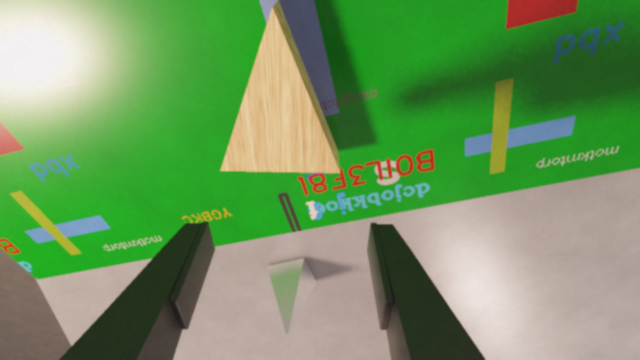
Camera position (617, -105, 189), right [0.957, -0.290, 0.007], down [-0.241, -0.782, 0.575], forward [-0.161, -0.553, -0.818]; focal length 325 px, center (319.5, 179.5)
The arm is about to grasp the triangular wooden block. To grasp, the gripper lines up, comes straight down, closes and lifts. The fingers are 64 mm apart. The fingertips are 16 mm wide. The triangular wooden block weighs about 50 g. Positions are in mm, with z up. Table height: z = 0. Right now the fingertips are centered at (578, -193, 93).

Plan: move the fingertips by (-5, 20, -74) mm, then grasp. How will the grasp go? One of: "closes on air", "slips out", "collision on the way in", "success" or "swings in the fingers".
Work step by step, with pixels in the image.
Open fingertips: (222, 119) and (335, 120)
Their height above the table: 18 mm
Way in: clear.
The fingers overlap it by 8 mm from their tips.
Width at the pads: 52 mm
Once gripped, the pads press on it about 20° from head-on.
Weight: about 50 g
Center of mass: (280, 117), 1 mm horizontally from the middle of where it's gripped
The pads can hold that.
Answer: success

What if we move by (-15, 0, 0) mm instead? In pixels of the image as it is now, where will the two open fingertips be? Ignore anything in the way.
(180, 242) and (334, 243)

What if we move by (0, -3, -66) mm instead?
(244, 156) and (354, 157)

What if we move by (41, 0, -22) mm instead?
(309, 180) and (453, 181)

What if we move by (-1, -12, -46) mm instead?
(243, 190) and (361, 190)

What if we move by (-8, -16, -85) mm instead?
(247, 162) and (344, 163)

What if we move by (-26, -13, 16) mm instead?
(158, 300) and (316, 301)

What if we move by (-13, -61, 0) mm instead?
(245, 321) and (368, 321)
